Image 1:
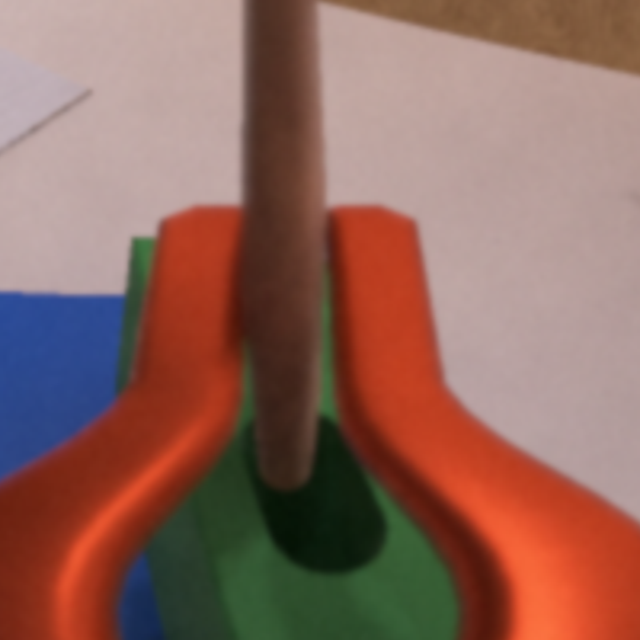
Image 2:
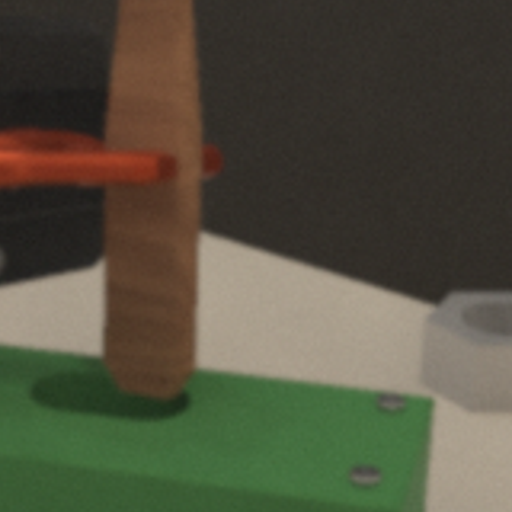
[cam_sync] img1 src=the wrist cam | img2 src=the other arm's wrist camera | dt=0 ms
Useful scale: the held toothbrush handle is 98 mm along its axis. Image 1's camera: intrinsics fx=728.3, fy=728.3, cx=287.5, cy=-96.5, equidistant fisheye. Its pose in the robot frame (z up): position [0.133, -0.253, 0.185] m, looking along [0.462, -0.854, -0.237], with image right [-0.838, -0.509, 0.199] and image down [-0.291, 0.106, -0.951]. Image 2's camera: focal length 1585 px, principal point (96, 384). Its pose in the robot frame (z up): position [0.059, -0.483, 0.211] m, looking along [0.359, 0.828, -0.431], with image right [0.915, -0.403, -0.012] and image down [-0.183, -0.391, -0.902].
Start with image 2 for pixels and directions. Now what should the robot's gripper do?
Swing the held toothbrush handle's upper end 14 degrees to the near side, pivoting on its leading end. Twist it 24 degrees counterclockwise, as seen from its upper end. Move the held toothbrush handle 5.5 mm left. Then slide it straight in.

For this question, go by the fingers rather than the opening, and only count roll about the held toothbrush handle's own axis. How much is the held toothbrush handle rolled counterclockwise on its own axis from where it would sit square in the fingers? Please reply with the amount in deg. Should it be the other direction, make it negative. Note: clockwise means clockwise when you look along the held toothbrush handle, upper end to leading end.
-8
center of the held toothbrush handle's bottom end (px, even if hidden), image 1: (292, 443)
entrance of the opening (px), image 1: (312, 485)
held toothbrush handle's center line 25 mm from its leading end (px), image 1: (289, 319)
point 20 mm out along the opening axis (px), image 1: (360, 380)
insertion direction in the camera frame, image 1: [-0.20, 0.95, 0.24]
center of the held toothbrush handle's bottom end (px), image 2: (148, 392)
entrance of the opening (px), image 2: (109, 395)
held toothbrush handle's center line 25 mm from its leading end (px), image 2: (151, 214)
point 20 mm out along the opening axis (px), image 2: (108, 263)
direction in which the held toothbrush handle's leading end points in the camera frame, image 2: [-0.01, 0.98, 0.20]
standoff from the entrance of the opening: 0.9 mm
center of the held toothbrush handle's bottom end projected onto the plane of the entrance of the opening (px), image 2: (148, 398)
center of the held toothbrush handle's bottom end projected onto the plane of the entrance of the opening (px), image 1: (290, 447)

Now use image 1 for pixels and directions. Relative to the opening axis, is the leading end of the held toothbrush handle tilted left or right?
right

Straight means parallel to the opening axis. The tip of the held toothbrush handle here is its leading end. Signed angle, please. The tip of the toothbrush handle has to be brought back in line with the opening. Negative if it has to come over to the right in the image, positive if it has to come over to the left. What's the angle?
9°

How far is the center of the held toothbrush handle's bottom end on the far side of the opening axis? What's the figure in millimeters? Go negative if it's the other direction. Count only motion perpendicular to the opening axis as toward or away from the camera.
+4.0

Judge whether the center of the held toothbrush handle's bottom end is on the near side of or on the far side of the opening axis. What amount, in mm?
far side, 4.0 mm

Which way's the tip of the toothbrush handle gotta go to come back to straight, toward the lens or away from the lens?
Toward

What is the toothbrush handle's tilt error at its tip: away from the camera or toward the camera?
The tip is off by 11° away from the camera.
